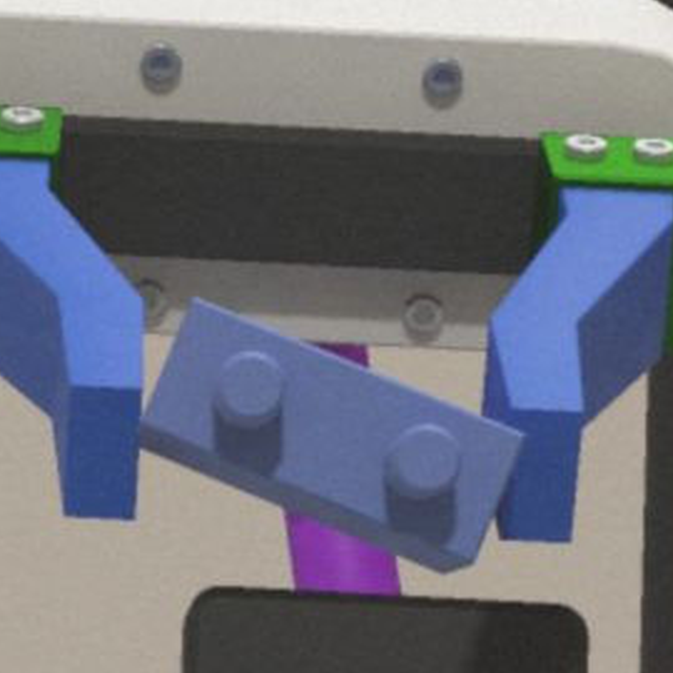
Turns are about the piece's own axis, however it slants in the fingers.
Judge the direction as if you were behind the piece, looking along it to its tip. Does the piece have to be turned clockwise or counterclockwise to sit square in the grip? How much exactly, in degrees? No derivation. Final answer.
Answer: clockwise, 20°
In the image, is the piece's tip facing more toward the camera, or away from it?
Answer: toward
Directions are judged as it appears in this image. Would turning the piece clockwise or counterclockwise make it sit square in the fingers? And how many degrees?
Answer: counterclockwise, 20°
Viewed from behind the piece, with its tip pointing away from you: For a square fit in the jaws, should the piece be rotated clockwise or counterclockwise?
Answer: clockwise
